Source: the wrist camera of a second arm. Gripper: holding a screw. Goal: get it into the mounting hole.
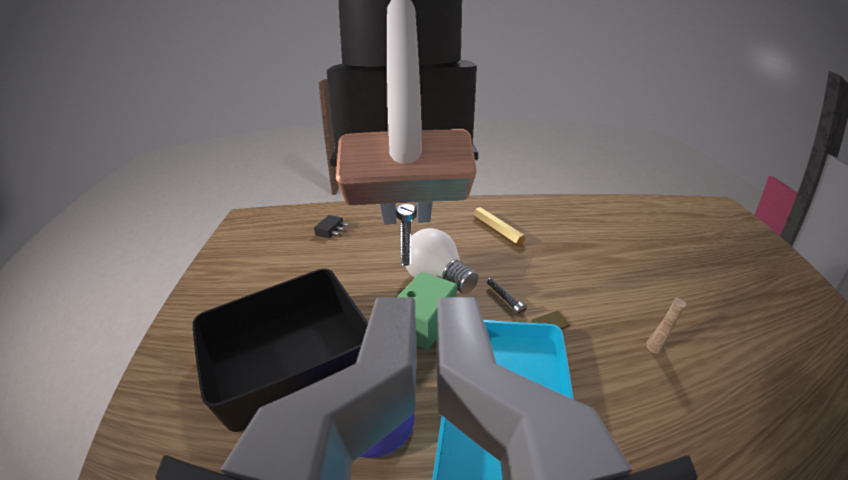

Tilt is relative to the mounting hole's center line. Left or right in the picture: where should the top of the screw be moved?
Left

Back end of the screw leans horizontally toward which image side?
Right

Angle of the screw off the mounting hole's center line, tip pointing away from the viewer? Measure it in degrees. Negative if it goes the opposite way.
6

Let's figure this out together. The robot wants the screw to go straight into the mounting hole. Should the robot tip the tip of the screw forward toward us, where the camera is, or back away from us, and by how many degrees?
Forward toward us, 6 degrees.
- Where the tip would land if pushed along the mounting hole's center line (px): [407, 292]

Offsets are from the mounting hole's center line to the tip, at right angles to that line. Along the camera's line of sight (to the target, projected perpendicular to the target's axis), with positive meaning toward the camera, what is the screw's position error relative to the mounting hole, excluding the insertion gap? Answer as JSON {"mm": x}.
{"mm": -3.3}
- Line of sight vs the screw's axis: 47°

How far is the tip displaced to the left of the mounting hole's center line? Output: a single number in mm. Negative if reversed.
3.9
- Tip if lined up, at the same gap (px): [410, 265]
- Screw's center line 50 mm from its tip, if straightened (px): [403, 210]
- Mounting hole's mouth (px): [411, 294]
